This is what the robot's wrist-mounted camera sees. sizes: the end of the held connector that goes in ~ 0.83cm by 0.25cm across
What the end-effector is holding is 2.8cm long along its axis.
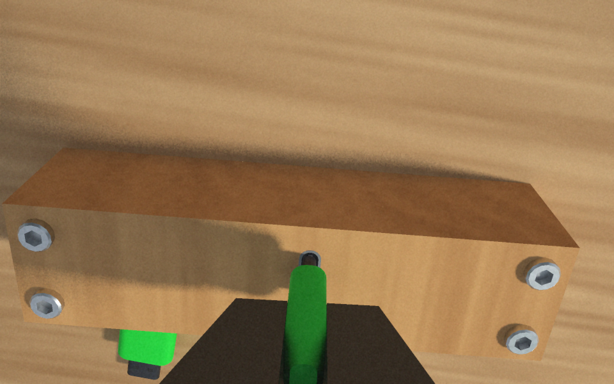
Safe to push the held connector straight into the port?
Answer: Yes. It's lined up and straight, so slide it straight in.
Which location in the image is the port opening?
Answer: [308, 273]
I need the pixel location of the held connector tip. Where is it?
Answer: [308, 274]
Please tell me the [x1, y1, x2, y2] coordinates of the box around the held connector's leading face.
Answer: [301, 255, 316, 293]
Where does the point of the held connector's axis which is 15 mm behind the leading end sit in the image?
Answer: [305, 327]
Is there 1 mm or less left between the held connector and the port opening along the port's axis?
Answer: yes
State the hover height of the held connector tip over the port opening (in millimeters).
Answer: 0.3 mm
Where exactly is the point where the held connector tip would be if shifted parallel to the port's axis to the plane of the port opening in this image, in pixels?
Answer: [308, 273]
